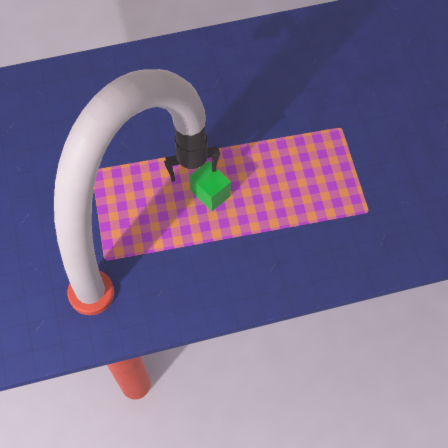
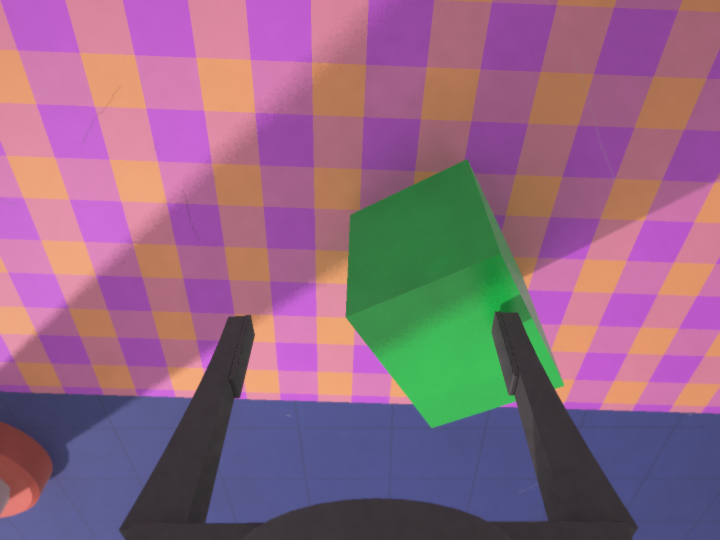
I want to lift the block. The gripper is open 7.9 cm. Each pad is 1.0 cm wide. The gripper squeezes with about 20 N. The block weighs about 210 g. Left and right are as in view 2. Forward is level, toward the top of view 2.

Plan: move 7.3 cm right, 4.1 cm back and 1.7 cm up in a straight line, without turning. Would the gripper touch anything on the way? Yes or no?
No
